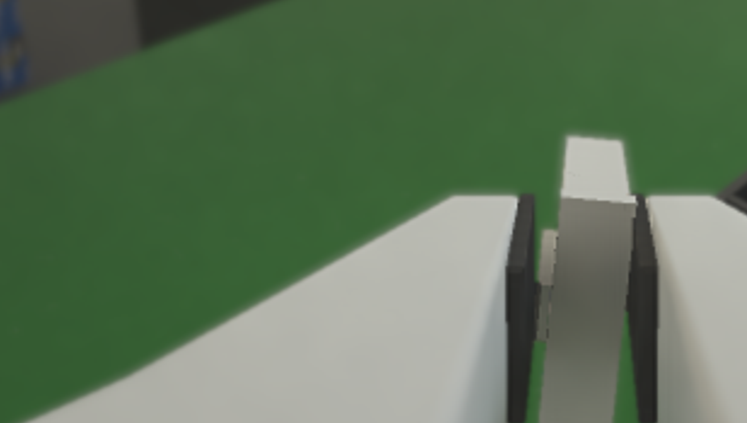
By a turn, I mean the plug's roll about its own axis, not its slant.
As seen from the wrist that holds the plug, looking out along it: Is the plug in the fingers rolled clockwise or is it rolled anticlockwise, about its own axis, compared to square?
Clockwise
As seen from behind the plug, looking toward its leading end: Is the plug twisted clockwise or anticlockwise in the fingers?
Clockwise
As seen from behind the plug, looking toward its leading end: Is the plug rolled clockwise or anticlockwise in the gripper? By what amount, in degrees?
Clockwise, 5.6°
